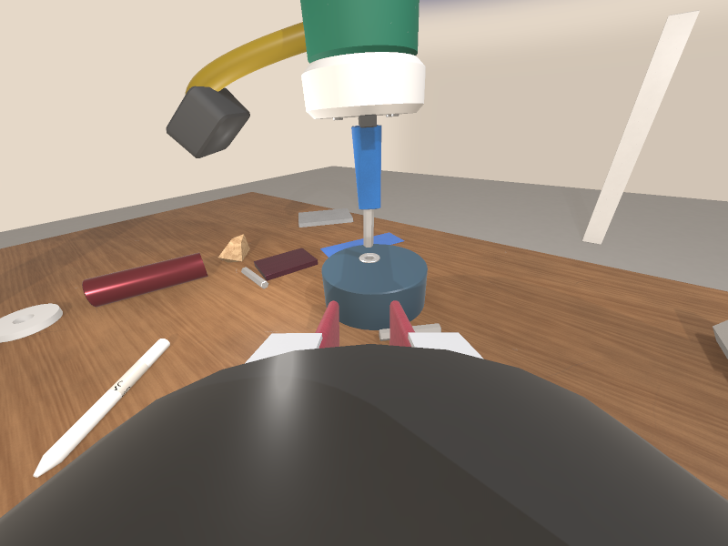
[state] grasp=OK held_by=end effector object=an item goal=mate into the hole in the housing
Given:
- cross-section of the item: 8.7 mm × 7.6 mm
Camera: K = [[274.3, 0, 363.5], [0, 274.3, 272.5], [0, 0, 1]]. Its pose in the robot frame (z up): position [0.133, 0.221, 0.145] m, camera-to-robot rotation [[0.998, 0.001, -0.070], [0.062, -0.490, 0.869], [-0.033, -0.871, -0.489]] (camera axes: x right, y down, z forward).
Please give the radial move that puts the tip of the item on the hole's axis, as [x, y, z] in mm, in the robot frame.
[0.8, 0.0, 0.0]

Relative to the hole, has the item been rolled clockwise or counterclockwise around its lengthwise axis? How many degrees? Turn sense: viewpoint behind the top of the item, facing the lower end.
Unclear from this view: probably between 14° clockwise and 33° counterclockwise. A closer look or another angle would help.

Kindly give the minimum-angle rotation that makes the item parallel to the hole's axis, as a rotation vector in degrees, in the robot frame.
[-4, -2, 0]

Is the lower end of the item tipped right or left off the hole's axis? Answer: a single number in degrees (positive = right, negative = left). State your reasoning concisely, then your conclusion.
Lower end at (368, 245)
30 mm back along its center line: (368, 213)
If it were straight, that would be at (367, 212)
The difference has a component of 1.4 px right
At about 1.21 px/mm, that's 1.4 / 1.21 = 1.2 mm
Its top leans asin(1.2 / 30) = 2° that way, so its lower end points left
=> -2

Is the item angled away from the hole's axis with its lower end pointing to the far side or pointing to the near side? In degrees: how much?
Far side, 4°

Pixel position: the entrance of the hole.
(369, 257)

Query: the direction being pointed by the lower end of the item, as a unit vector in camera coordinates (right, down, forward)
[-0.01, 0.83, 0.55]

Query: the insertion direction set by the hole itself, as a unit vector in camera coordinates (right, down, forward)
[0.03, 0.87, 0.49]

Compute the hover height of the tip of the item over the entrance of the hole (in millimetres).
11.2 mm

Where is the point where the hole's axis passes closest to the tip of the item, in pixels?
(369, 245)

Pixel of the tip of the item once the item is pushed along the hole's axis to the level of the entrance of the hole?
(368, 257)
